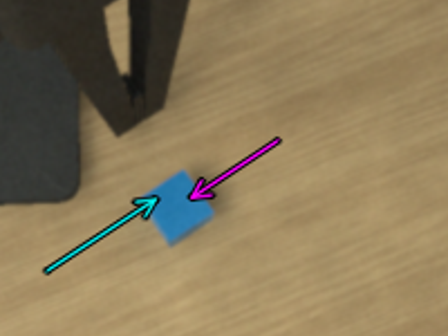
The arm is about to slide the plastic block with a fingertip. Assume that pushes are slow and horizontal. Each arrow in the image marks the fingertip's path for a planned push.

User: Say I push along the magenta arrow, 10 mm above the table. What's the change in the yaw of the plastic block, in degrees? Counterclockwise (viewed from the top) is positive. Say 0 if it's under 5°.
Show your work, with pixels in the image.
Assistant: The push goes from (277, 140) to (192, 197).
In the image, it goes mostly left.
The center of mass is at (177, 209).
The push's line passes through the center of mass.
Pushing left, through the center of mass, slides it with almost no turn.
Answer: 0
